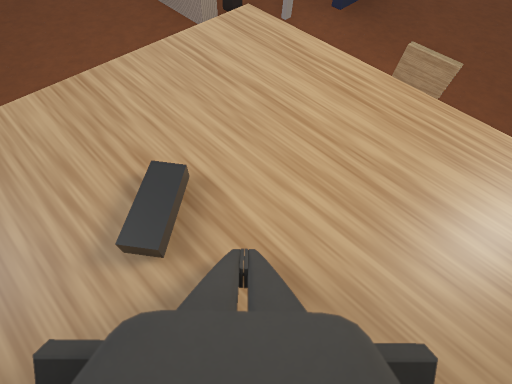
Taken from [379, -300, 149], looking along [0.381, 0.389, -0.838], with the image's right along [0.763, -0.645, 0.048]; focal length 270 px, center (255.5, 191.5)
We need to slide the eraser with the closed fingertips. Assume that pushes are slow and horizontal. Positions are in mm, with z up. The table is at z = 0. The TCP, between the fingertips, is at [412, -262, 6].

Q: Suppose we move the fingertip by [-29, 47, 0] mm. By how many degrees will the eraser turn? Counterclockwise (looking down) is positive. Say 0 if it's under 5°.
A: -27
